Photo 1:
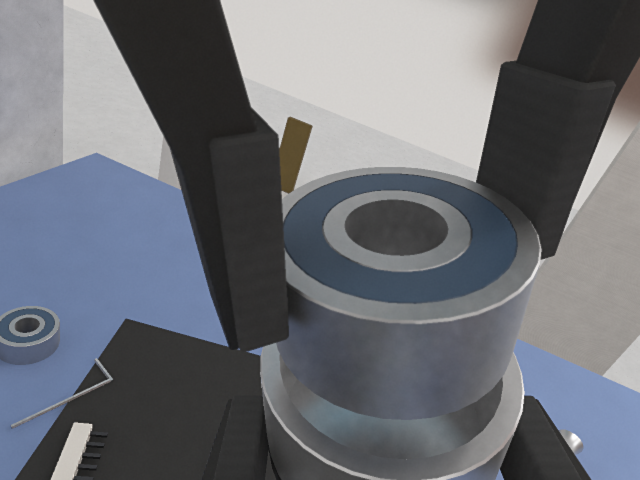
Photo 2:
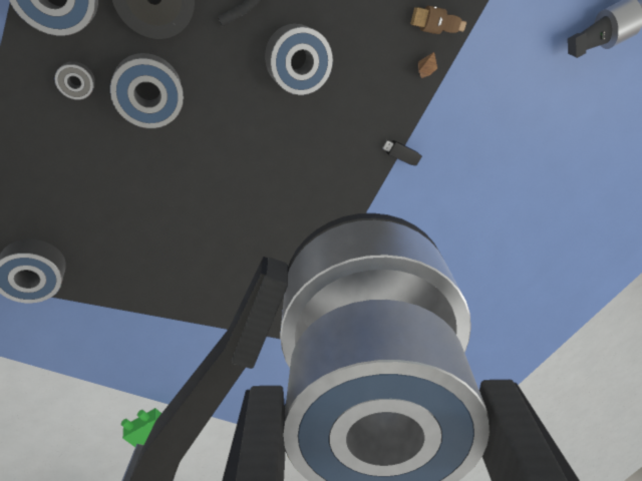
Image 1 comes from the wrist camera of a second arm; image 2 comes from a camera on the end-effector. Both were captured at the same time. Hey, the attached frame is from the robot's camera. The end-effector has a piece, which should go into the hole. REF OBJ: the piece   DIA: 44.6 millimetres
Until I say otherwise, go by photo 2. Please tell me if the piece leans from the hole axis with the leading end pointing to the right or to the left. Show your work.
Leading end at [376, 371]
20 mm back along its center line: [384, 436]
If it were straight, that would be at [388, 436]
The difference has a component of 3.9 px to the left
At about 4.61 px/mm, that's 3.9 / 4.61 = 0.8 mm
Its tail end leans asin(0.8 / 20) = 2° that way, so its leading end points to the right
Answer: Right
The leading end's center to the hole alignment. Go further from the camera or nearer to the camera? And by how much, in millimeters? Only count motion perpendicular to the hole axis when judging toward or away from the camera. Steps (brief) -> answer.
Photo 2: leading end at [376, 371], hole at [375, 339]
Photo 1: leading end at [389, 315], hole at [388, 354]
Let g be the gap along the axis, d the offset away from photo 2's camera, and s the offset to the right in photo 2
s ≈ -1.3 mm
In photo 2 it looks 8.0 mm out along the axis: 0.64 g + 0.76 d + 0.01 s = 8.0
In photo 1 it looks 7.3 mm out along the axis: 0.68 g - 0.51 d + 0.53 s = 7.3
Solving: g = 12.0 mm, d = 0.4 mm
Answer: 0.4 mm nearer
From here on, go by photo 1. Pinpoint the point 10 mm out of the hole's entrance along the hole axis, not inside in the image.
[392, 319]
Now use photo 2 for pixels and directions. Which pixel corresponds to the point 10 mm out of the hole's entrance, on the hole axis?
[380, 364]
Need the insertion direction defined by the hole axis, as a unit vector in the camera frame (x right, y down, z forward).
[-0.02, -0.46, 0.89]
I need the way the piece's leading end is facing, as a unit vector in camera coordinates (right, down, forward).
[0.02, -0.46, 0.89]
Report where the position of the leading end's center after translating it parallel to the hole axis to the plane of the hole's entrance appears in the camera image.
[371, 340]
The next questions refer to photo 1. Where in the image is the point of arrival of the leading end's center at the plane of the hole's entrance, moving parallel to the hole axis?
[384, 358]
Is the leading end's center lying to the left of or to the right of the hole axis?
Left
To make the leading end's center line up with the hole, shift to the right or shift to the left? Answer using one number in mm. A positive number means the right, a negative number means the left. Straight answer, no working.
0.7
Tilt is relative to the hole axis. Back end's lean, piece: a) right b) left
b
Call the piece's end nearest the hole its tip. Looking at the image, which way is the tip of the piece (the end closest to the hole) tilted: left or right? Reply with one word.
right
